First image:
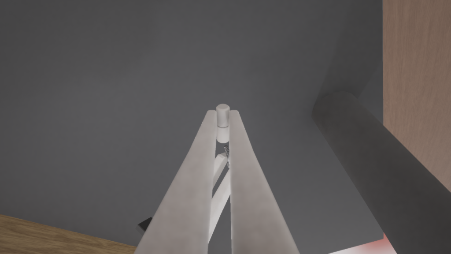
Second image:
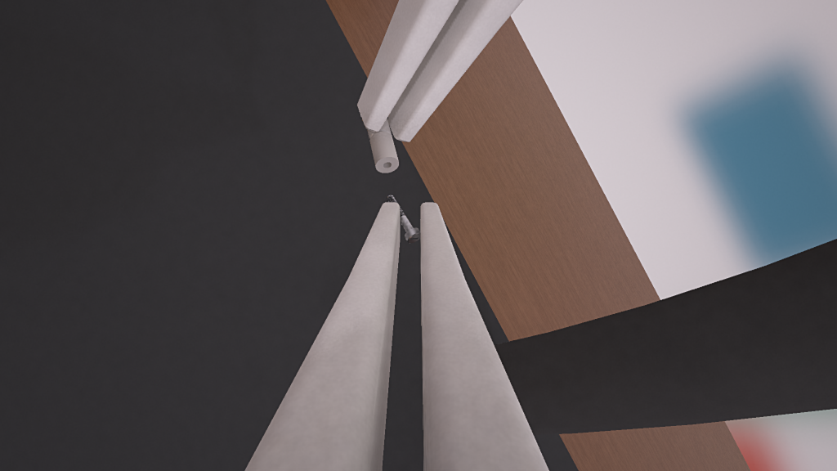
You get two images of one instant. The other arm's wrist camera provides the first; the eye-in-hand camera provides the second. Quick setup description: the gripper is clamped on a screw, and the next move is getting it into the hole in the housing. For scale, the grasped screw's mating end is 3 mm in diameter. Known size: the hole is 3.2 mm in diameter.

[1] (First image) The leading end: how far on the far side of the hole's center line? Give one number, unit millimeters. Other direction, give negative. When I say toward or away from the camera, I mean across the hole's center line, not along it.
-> +5.3

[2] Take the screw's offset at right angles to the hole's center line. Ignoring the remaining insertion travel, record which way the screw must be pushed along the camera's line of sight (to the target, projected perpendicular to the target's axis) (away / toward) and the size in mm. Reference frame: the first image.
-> Toward, 5.3 mm

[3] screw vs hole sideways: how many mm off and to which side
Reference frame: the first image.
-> 1.8 mm, right

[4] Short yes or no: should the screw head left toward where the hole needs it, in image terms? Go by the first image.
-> Yes

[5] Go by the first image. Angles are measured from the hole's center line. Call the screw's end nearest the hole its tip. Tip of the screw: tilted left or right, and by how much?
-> Left by 13°

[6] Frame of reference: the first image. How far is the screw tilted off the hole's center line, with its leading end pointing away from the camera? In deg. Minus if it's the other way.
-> +9

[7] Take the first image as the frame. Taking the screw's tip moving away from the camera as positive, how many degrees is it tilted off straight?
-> 9°
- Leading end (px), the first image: (225,146)
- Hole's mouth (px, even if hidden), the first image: (223,139)
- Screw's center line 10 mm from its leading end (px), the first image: (228,156)
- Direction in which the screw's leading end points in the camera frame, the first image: [-0.23, -0.88, -0.43]
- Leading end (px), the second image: (389,197)
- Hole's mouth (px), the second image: (387,165)
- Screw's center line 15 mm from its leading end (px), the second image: (408,228)
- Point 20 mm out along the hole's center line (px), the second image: (397,208)
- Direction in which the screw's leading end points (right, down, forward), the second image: [-0.48, -0.76, 0.43]
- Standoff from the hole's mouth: 10.9 mm
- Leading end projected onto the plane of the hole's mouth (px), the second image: (384,175)
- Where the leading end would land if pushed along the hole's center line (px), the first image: (225,134)
